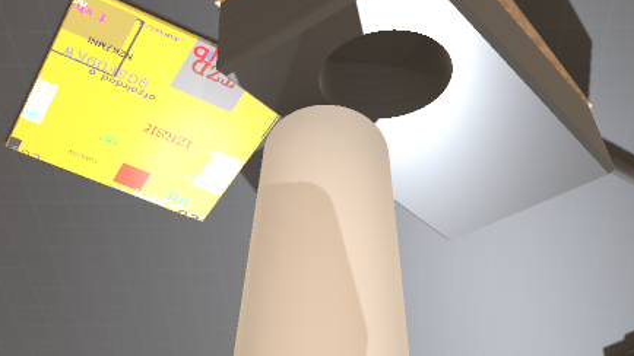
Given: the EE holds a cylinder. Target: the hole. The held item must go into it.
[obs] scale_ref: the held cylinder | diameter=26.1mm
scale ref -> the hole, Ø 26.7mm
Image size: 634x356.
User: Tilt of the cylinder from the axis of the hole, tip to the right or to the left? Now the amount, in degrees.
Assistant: Right, 2.7°

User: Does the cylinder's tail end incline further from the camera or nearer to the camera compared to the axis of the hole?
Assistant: Nearer

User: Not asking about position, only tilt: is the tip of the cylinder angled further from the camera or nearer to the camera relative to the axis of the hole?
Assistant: Further

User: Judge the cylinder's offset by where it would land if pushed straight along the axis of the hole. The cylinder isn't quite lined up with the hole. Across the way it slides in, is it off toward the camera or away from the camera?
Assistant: away

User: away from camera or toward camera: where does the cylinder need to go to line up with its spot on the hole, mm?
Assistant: toward camera, 16.8 mm

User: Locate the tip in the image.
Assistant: (326, 157)

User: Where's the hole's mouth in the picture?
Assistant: (386, 76)

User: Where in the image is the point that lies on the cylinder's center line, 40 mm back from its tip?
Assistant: (322, 319)

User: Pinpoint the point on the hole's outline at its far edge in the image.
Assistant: (388, 118)

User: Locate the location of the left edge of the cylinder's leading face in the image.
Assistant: (264, 162)

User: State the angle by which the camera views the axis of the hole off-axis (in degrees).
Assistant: 49.9°

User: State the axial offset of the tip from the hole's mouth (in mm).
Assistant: 5.5 mm

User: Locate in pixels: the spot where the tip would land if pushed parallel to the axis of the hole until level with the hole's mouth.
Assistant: (324, 135)
